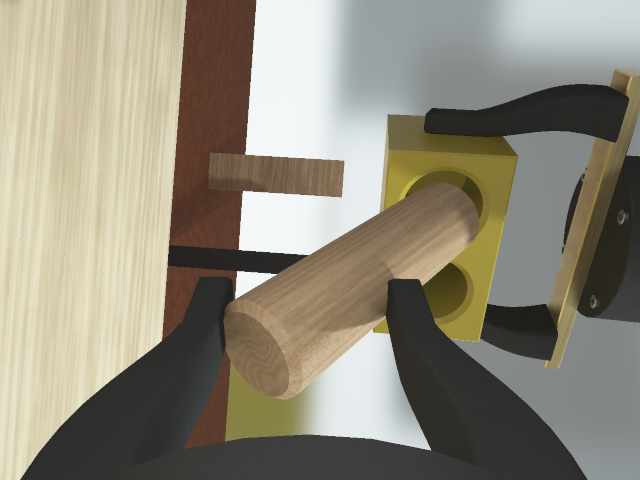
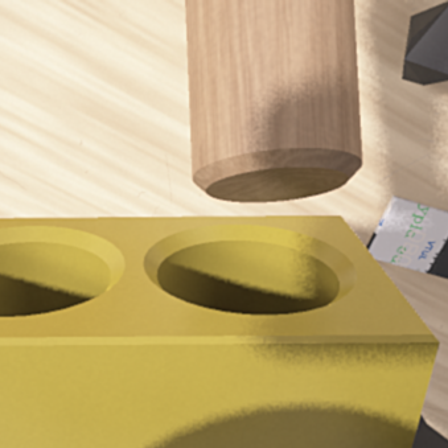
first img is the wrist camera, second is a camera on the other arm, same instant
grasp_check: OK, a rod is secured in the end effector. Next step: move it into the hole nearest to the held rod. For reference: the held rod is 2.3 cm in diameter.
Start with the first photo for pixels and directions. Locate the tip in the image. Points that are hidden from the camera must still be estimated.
(446, 215)

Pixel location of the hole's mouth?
(443, 209)

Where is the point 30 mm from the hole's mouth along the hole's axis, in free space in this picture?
(454, 252)

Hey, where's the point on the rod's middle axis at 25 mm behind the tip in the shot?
(404, 245)

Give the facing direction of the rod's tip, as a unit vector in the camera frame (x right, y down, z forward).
[0.64, -0.37, 0.68]

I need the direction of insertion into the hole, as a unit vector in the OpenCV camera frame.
[0.11, -0.46, 0.88]

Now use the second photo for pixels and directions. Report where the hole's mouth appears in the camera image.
(247, 263)

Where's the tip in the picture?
(275, 186)

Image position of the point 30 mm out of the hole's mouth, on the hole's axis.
(267, 43)

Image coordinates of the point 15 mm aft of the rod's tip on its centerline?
(270, 80)

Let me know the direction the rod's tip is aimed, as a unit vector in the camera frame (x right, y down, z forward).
[0.03, 1.00, -0.06]

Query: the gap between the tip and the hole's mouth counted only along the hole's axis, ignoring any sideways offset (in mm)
11.4 mm

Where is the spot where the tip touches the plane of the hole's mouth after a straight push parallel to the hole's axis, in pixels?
(267, 261)

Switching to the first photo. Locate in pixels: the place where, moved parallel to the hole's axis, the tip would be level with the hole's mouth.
(442, 201)

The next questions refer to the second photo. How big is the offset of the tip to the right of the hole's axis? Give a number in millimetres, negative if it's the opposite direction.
2.8

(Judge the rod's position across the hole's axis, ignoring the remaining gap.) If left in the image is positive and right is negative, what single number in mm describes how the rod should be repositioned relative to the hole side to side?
+2.8 mm

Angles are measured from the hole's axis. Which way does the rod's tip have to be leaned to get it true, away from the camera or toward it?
Away

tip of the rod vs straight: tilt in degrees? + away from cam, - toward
-32°

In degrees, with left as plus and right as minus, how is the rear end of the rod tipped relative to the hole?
+8°

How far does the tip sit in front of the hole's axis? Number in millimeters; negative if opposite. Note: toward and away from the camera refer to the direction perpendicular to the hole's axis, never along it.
-1.2
